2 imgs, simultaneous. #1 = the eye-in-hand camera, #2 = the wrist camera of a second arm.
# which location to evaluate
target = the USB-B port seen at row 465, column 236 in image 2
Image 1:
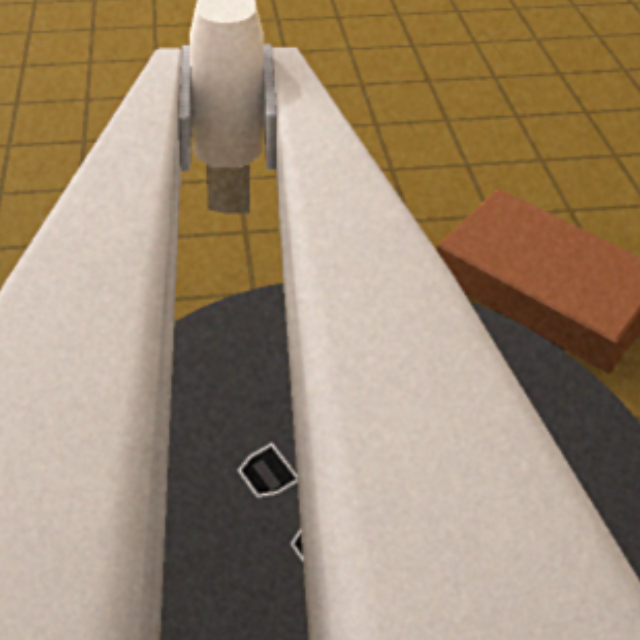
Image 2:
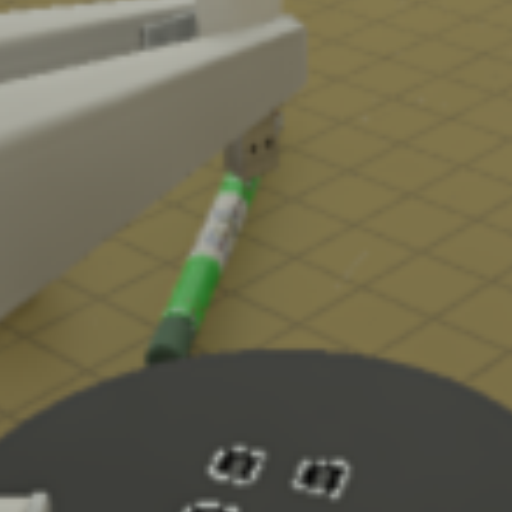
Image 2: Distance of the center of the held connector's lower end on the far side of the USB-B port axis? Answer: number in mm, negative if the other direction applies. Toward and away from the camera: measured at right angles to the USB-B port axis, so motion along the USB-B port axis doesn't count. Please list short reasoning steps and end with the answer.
Image 2: tip at (248, 169), USB-B port at (236, 465)
Image 1: tip at (228, 199), USB-B port at (266, 472)
Let g be the gap along the axis, d the offset away from image 2's camera, and s the offset to the right in image 2
s ≈ 6.1 mm
In image 2 it looks 51.8 mm out along the axis: 0.8 g + 0.6 d - 0.01 s = 51.8
In image 1 it looks -7.2 mm across the axis (right is positive): -0.81 d + 0.58 s = -7.2
Solving: g = 54.9 mm, d = 13.3 mm
Answer: 13.3
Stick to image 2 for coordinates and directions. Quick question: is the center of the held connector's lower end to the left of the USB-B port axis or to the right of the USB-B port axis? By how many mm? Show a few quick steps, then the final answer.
Tip at (248, 169), USB-B port at (236, 465)
Gap along the axis ≈ 54.9 mm
Pushed straight in, it lands at (265, 422)
Its miss has a component of 31.6 px right
Scale that way ≈ 5.2 px/mm
Offset = 31.6 / 5.2 = 6.1 mm
Answer: Right, 6.1 mm
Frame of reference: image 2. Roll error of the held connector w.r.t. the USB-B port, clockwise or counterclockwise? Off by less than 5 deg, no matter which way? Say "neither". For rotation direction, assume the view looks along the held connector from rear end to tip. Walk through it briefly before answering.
Across its tip, its midline runs from (231, 176) to (265, 162)
Matched to the USB-B port, that would run from (241, 179) to (255, 159)
So it's rolled about 31° clockwise
Answer: Clockwise
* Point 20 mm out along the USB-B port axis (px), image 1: (267, 398)
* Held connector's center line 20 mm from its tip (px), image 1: (227, 104)
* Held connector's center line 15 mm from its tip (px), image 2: (243, 89)
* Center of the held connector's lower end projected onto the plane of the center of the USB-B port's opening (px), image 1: (231, 415)
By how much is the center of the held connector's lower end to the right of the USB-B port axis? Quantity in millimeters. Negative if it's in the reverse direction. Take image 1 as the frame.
-6.8
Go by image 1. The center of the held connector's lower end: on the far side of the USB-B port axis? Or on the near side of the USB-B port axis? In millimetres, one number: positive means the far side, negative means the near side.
12.8
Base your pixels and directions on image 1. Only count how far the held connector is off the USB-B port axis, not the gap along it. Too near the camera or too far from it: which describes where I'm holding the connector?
Too far from it.
